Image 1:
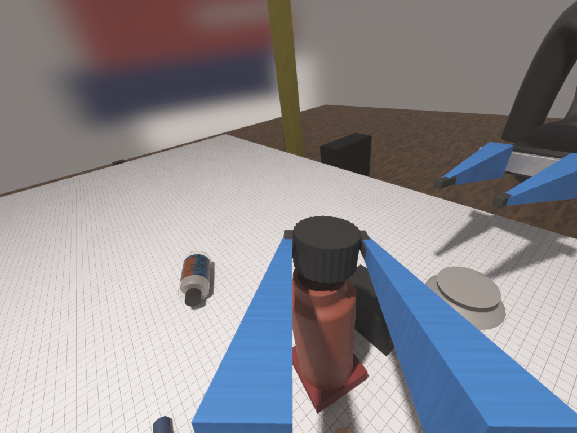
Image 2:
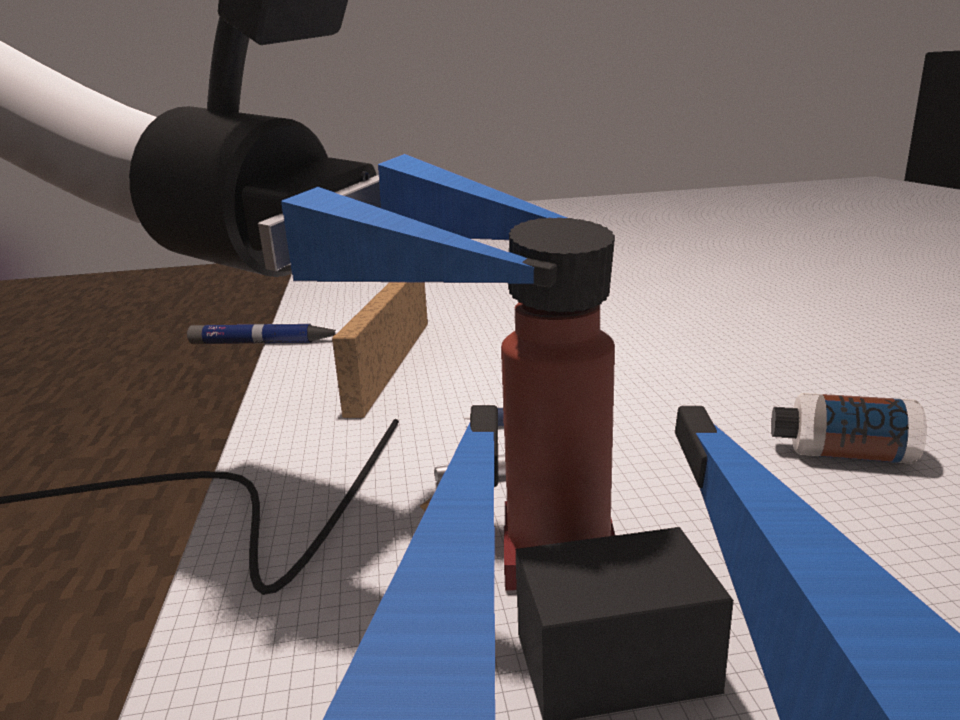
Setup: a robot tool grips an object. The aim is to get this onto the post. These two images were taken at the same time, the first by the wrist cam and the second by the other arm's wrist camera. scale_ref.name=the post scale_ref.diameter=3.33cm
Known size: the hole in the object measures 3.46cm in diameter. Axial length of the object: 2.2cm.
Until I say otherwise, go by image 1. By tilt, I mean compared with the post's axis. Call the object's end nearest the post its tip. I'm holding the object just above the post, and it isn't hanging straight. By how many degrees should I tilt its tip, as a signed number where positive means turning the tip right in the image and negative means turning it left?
6°

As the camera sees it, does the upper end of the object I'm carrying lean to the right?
Yes

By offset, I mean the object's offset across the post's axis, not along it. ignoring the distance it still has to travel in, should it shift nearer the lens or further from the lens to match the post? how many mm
nearer the lens, 2.4 mm

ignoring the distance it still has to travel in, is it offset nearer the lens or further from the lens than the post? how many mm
further from the lens, 2.4 mm

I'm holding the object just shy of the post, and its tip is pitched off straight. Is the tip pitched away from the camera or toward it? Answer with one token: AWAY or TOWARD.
TOWARD

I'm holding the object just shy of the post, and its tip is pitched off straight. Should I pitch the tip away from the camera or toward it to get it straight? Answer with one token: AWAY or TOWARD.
AWAY

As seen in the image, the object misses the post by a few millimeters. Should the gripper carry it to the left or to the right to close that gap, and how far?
To the left, 3.5 mm

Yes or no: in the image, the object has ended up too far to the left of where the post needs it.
No

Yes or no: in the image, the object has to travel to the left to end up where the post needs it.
Yes
